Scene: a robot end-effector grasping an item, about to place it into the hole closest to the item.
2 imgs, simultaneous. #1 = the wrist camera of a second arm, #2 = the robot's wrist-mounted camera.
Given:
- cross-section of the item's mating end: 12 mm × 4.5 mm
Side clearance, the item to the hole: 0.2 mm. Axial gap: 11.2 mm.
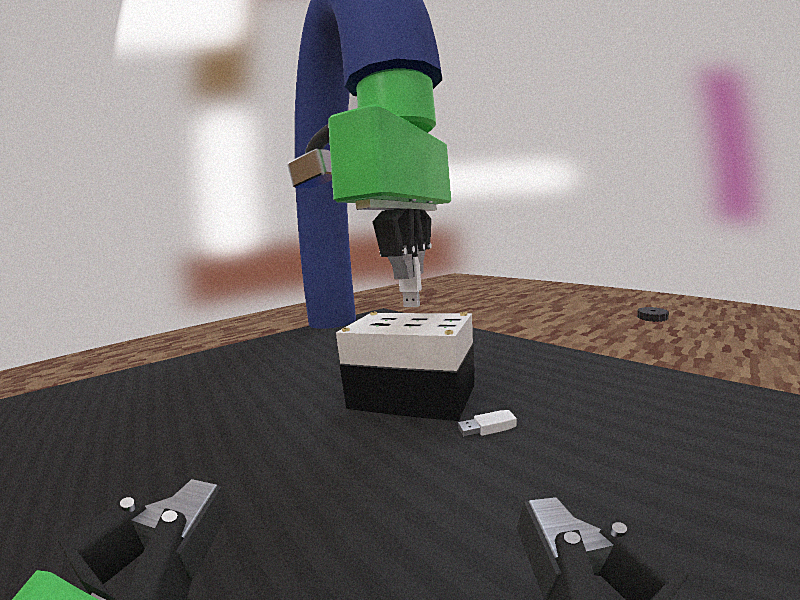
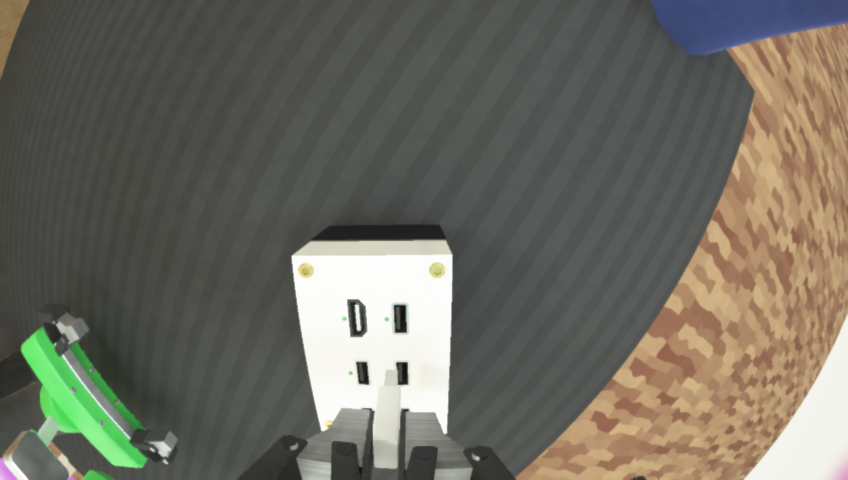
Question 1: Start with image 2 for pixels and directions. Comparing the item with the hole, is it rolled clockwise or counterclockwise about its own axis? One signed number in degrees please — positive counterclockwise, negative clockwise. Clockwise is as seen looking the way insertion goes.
-3

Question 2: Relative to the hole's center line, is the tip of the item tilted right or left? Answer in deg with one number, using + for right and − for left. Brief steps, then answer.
Tip at (391, 381)
30 mm back along its center line: (386, 437)
If it were straight, that would be at (386, 437)
The difference has a component of 0.0 px right
At about 3.25 px/mm, that's 0.0 / 3.25 = 0.0 mm
Its back end leans asin(0.0 / 30) = 0° that way
So: 0

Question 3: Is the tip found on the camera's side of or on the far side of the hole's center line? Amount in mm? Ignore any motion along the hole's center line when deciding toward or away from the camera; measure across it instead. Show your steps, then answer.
Image 2: tip at (391, 381), hole at (402, 373)
Image 1: tip at (411, 306), hole at (419, 319)
Let g be the gap along the axis, d the offset away from image 2's camera, and s the offset to the right in image 2
s ≈ -4.2 mm
In image 2 it looks 3.4 mm out along the axis: 0.58 g + 0.81 d + 0.02 s = 3.4
In image 1 it looks 10.4 mm out along the axis: 0.97 g - 0.1 d + 0.23 s = 10.4
Solving: g = 11.3 mm, d = -3.8 mm
So: Camera's side, 3.8 mm
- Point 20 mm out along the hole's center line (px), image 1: (417, 294)
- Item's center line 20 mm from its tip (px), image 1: (409, 280)
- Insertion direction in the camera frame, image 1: [0.08, 0.98, 0.21]
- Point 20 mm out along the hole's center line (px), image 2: (401, 404)
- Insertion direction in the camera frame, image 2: [-0.03, -0.19, 0.98]
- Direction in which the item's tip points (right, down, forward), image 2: [-0.03, -0.19, 0.98]
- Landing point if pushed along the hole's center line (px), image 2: (392, 365)
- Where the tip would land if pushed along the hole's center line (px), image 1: (413, 320)

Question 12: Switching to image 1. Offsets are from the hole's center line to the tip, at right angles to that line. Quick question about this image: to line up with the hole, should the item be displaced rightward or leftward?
It should be displaced rightward.

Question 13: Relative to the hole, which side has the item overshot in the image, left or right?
Left

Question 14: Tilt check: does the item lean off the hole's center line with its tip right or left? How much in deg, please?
0°
